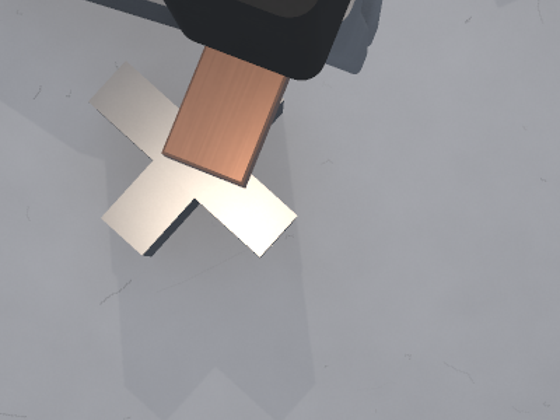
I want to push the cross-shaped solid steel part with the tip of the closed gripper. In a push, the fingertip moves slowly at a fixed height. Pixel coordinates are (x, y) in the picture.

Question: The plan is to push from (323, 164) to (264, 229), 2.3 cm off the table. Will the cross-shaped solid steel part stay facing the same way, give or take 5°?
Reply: No
